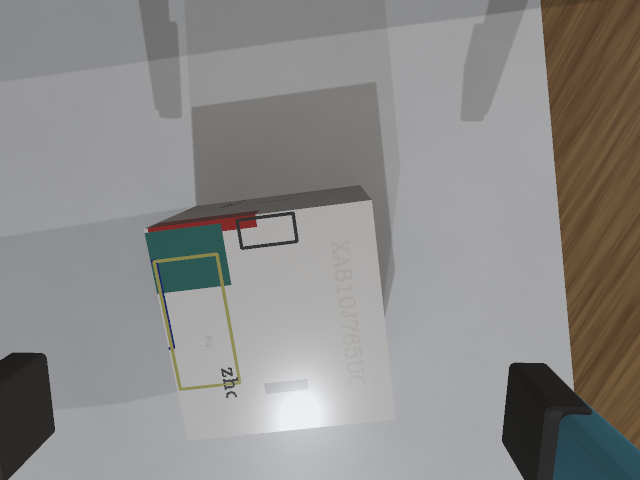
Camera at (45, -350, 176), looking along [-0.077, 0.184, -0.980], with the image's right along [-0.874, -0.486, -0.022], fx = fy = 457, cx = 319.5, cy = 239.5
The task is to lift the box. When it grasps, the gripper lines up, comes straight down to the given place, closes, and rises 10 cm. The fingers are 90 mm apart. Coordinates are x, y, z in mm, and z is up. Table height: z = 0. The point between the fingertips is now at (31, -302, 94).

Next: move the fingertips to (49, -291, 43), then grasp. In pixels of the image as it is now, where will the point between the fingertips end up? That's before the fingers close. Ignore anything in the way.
(226, 312)

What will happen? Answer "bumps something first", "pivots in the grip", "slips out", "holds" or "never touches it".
bumps something first

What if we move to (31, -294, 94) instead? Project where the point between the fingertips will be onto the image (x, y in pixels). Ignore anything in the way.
(257, 430)

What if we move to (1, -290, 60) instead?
(363, 415)
